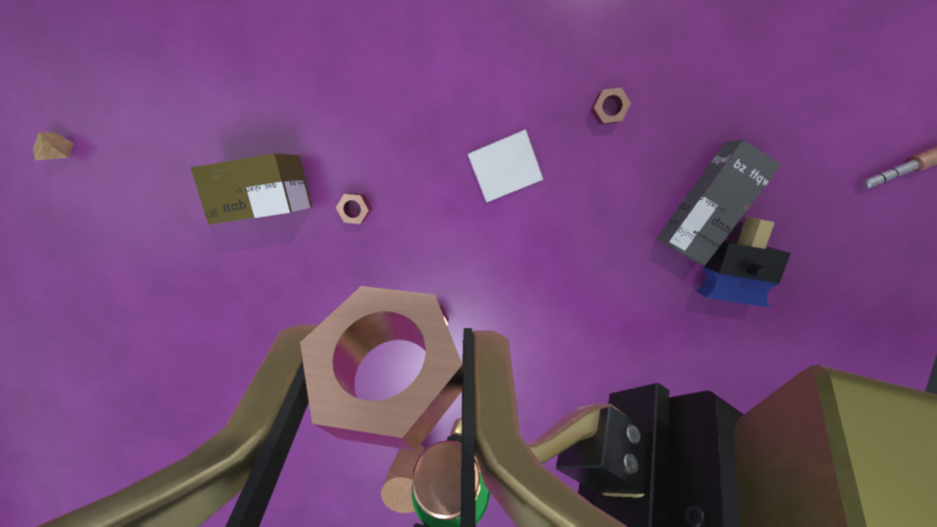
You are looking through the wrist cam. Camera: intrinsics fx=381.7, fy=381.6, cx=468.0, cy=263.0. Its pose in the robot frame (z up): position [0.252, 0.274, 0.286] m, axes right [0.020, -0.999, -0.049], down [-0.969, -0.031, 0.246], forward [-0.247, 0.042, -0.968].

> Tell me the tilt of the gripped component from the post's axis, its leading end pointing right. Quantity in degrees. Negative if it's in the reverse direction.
2

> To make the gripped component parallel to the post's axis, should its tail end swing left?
No

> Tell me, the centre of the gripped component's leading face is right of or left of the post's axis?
Left

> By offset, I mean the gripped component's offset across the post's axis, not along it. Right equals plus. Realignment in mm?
8 mm

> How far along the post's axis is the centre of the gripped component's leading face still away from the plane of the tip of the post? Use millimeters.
Unclear when looking along the axis: about 10 to 21 mm. A look from the side would help.

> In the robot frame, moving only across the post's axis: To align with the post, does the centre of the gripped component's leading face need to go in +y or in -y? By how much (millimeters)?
8 mm -y

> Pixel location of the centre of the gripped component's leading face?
(394, 377)

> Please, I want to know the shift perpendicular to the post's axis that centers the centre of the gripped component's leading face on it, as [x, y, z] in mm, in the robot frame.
[-8.0, -8.3, 8.7]

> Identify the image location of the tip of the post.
(446, 477)

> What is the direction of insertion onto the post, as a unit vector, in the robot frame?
[-0.74, 0.02, -0.67]

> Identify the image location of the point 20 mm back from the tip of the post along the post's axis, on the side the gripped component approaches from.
(439, 462)

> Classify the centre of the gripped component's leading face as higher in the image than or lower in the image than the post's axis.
Higher

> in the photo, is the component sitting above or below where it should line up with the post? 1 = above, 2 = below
1

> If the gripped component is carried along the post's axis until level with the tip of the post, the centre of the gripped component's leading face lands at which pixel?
(407, 402)

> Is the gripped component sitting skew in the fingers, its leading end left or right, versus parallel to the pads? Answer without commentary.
Right

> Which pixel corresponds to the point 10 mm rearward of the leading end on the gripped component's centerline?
(379, 353)
